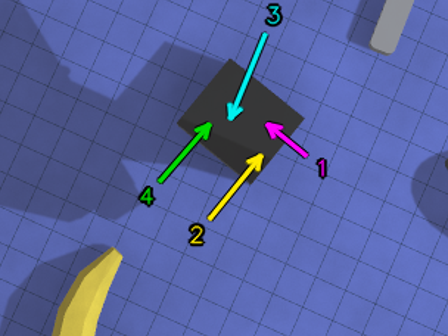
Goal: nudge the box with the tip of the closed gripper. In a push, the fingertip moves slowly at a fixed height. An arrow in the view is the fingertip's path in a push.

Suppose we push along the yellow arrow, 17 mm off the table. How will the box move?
It slides, and turns counterclockwise by about 25° (seen from above).
